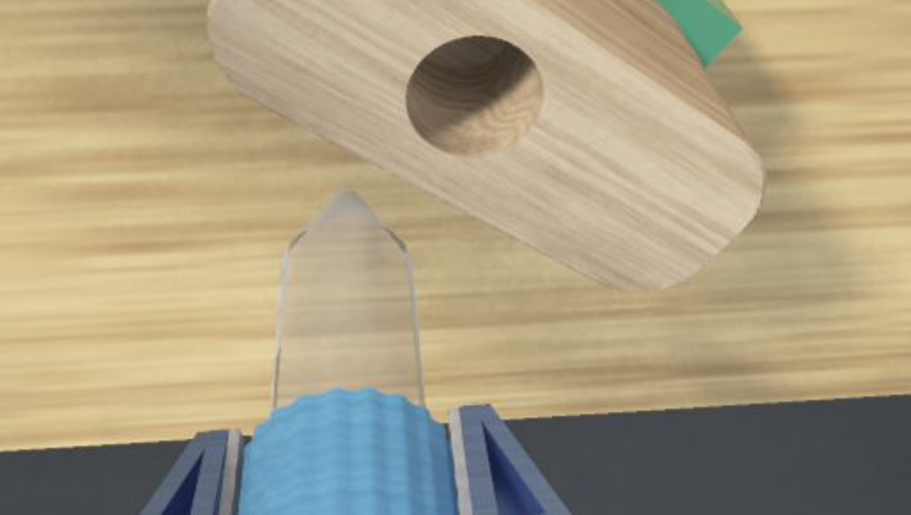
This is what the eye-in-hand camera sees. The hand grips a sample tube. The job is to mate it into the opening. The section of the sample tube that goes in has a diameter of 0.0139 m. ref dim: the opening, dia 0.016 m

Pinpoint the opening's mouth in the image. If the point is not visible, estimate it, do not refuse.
x=474, y=99
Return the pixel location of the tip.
x=346, y=201
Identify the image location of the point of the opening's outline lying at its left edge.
x=405, y=103
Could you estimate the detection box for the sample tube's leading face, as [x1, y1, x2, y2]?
[332, 189, 361, 213]
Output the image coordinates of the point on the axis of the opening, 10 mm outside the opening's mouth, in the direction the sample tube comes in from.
x=483, y=146
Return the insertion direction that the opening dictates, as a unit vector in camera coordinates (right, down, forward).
[-0.08, -0.60, 0.79]
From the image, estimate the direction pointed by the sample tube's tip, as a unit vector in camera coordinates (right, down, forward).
[-0.10, -0.60, 0.80]
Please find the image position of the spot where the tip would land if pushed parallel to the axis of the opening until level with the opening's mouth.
x=347, y=181
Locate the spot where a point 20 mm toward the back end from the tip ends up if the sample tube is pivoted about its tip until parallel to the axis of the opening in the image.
x=342, y=320
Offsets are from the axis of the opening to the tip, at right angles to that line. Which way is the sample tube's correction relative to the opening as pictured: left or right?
Right
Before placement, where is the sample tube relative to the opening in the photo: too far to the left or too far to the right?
It's too far to the left.
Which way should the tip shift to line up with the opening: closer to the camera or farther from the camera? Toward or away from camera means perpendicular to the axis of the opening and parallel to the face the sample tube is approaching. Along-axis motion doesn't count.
closer
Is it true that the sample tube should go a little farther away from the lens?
No
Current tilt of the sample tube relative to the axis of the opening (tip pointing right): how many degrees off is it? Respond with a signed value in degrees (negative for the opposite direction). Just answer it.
-1.4
